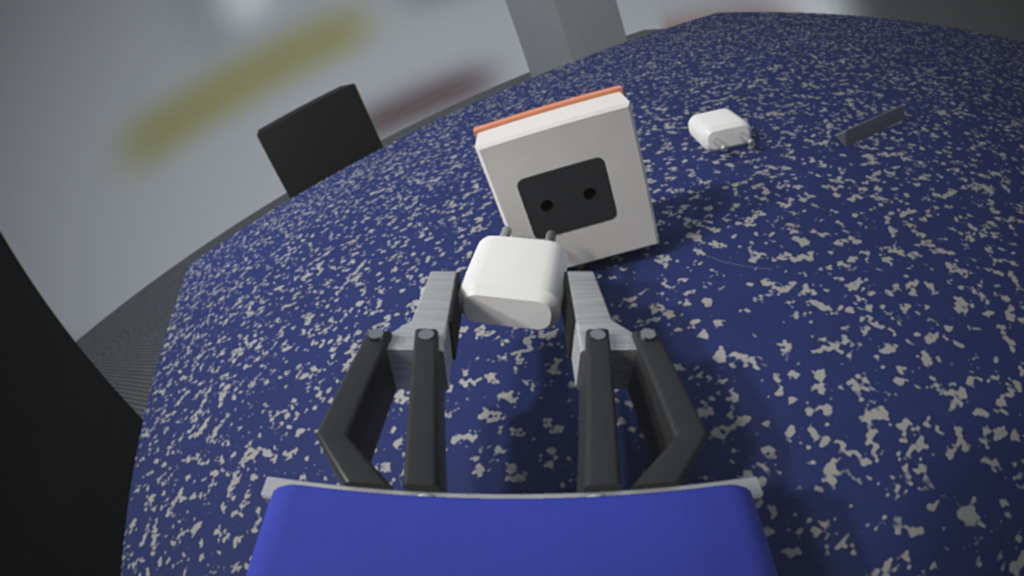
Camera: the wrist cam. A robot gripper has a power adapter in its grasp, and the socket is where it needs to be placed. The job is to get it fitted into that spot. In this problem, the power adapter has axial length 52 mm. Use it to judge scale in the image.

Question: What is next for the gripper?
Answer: Tilt the power adapter's tail end 11° right, pivoting on its leading end. Roll it 18° counterclockwise, as seen from its tail end. Shift the power adapter 18.5 mm right and 9.5 mm closer to the camera. Then guide it straight in.

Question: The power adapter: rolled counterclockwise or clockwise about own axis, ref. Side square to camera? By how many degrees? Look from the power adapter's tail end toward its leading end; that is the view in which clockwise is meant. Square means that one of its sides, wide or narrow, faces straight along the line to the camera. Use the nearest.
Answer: 12° counterclockwise
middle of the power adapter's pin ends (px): (529, 231)
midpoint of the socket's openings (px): (568, 199)
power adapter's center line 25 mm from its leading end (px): (519, 265)
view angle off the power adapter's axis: 32°
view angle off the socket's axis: 25°
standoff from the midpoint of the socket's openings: 5.5 mm
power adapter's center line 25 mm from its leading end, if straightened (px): (531, 263)
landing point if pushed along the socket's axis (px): (529, 225)
